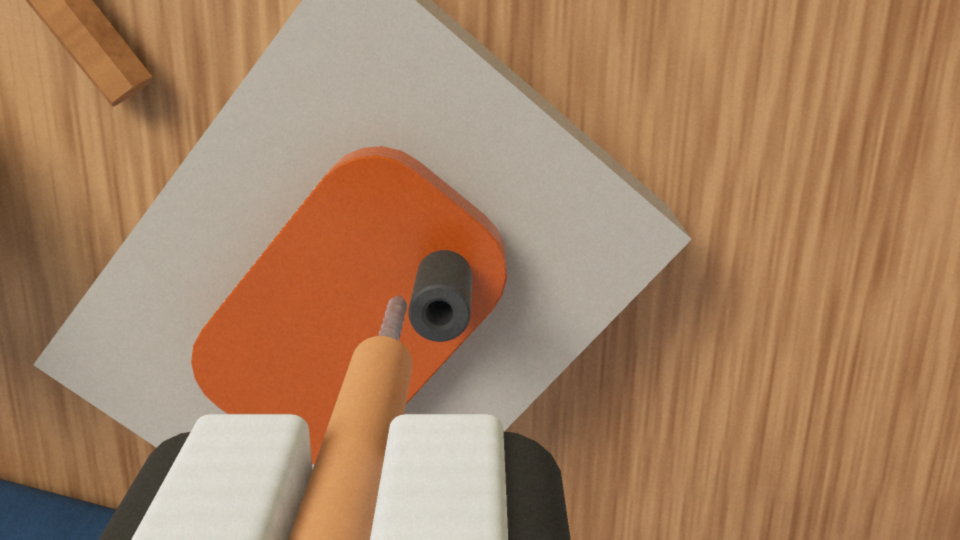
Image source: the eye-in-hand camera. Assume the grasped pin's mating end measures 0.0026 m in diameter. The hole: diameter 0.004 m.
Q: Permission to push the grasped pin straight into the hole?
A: No. Move the grasped pin 6.0 mm right and 2.4 mm away from the camera. Then guide it straight in.
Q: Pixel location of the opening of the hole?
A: [439, 314]
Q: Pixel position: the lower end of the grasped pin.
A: [400, 295]
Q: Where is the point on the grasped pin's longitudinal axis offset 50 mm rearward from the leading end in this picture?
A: [348, 492]
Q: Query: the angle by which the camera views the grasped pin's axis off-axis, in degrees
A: 20.6°
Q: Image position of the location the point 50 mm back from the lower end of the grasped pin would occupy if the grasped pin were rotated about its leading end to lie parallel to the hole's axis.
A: [344, 506]
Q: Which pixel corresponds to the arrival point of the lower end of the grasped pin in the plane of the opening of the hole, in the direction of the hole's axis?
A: [401, 291]
